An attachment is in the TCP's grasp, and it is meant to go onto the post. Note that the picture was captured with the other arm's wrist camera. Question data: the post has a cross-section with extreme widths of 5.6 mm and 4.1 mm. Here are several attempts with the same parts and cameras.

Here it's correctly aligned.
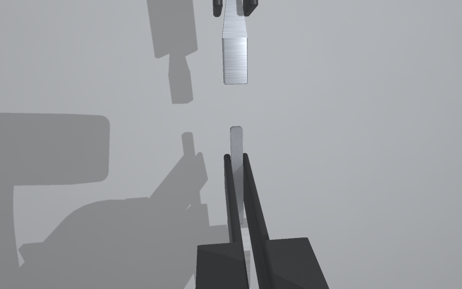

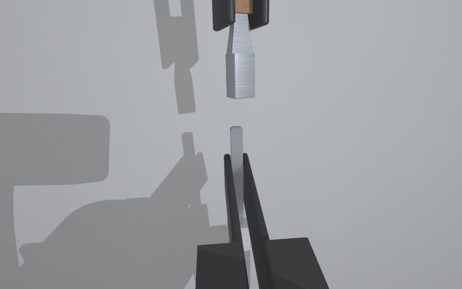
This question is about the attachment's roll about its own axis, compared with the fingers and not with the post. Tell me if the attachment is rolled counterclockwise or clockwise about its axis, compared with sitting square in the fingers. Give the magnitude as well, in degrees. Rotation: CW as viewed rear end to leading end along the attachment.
Counterclockwise, 9°
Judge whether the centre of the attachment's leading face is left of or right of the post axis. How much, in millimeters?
Right, 2.3 mm
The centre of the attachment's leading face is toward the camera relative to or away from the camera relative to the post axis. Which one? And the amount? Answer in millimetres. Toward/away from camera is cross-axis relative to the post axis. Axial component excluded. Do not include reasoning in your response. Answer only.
Toward, 0.3 mm
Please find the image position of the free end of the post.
(236, 126)

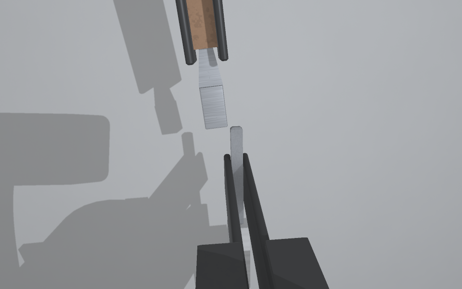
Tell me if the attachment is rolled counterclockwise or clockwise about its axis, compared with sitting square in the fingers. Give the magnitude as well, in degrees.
0°
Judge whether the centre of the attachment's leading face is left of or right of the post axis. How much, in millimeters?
Left, 9.3 mm
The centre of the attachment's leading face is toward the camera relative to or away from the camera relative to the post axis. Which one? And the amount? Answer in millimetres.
Toward, 0.4 mm
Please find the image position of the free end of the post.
(236, 126)

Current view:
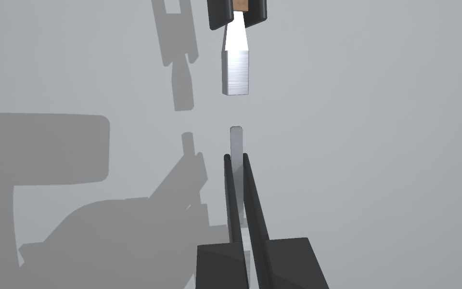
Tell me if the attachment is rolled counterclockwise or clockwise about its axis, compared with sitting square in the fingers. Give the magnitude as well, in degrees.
Clockwise, 4°
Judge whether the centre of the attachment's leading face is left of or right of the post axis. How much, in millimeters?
Left, 0.2 mm
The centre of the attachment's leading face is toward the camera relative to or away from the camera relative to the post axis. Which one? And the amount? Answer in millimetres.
Away, 1.2 mm
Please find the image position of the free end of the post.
(236, 126)

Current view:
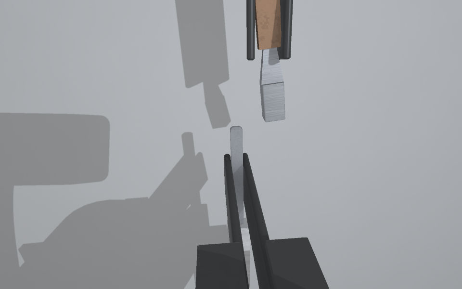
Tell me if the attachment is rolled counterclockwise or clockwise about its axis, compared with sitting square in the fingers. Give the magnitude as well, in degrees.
Counterclockwise, 7°
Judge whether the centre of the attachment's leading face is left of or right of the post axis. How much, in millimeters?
Right, 18.2 mm
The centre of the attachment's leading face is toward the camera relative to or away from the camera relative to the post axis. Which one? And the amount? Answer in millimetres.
Away, 12.5 mm
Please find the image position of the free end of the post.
(236, 126)

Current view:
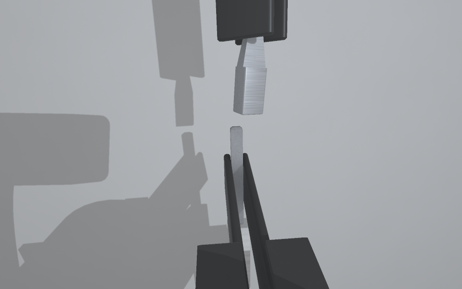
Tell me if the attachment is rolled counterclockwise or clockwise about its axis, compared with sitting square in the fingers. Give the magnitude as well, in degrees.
Clockwise, 32°
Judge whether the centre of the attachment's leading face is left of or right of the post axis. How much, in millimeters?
Right, 5.3 mm
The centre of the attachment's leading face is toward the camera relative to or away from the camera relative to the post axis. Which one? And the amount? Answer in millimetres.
Toward, 9.0 mm
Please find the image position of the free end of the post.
(236, 126)

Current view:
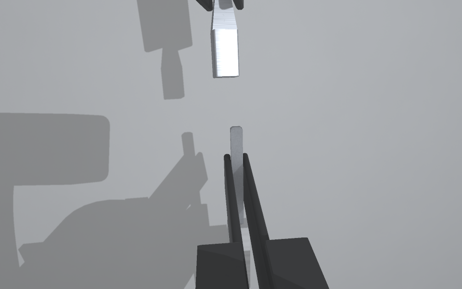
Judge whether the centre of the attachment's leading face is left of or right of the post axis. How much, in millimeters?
Left, 4.1 mm
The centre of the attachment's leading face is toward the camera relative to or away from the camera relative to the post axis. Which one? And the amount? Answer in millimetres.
Toward, 2.0 mm
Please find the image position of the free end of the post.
(236, 126)

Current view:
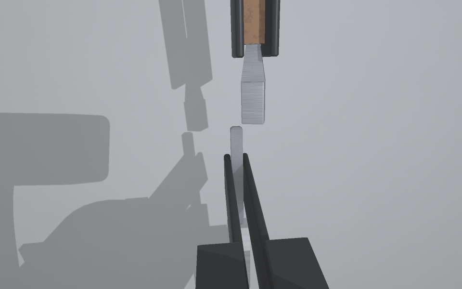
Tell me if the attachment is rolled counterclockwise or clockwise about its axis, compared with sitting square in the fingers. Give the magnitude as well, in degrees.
Clockwise, 15°
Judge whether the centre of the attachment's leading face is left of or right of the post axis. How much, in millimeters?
Right, 8.1 mm
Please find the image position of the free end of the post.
(236, 126)
